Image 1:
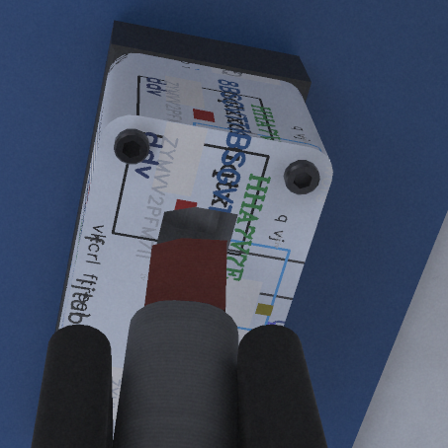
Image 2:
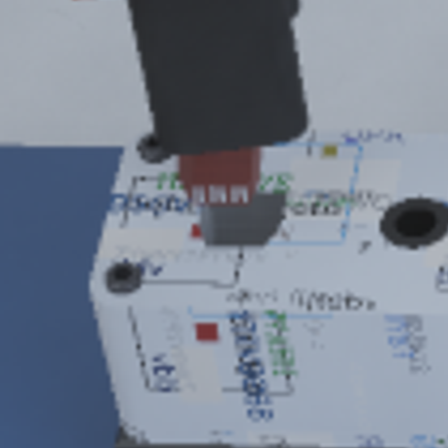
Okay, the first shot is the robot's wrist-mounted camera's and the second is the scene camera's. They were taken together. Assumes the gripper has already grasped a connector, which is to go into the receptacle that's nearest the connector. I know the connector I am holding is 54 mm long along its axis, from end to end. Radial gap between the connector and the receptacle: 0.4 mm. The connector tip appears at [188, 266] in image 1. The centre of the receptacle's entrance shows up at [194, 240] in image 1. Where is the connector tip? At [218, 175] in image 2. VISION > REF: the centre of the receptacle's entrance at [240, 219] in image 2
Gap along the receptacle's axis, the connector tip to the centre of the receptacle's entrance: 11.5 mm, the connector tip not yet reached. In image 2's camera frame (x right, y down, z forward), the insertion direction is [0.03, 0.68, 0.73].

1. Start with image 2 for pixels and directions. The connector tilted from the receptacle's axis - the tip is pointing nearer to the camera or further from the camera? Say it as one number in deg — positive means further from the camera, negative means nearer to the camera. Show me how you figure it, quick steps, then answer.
Tip at [218, 175]
10 mm back along its center line: [221, 133]
If it were straight, that would be at [209, 129]
The difference has a component of 4.7 px nearer to the camera
At about 4.36 px/mm, that's 4.7 / 4.36 = 1.1 mm
Its rear end leans asin(1.1 / 10) = 6° that way, so its tip points further from the camera
Answer: 6
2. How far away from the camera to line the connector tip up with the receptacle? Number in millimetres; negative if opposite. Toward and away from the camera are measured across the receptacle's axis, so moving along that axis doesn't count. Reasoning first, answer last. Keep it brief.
Image 2: tip at [218, 175], receptacle at [240, 219]
Image 1: tip at [188, 266], receptacle at [194, 240]
Let g be the gap along the axis, d the offset away from image 2's camera, and s the offset to the right in image 2
s ≈ -2.1 mm
In image 2 it looks 7.4 mm out along the axis: 0.72 g + 0.69 d = 7.4
In image 1 it looks -1.3 mm across the axis (right is positive): 1.0 d = -1.3
Solving: g = 11.5 mm, d = -1.3 mm
Answer: 1.3
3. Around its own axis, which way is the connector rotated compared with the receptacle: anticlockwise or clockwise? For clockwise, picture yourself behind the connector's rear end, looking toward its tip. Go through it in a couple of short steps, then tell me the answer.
Across its tip, its midline runs from [177, 175] to [259, 176]
Matched to the receptacle, that would run from [178, 169] to [258, 182]
So it's rolled about 11° anticlockwise
Answer: Anticlockwise
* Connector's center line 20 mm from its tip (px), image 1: [181, 360]
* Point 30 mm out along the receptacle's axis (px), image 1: [203, 346]
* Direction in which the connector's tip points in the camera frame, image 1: [0.09, -0.59, 0.81]
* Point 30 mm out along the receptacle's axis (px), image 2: [214, 81]
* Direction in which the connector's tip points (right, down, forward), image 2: [-0.16, 0.62, 0.77]
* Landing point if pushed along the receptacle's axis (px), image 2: [228, 227]
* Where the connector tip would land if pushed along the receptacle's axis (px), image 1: [186, 230]
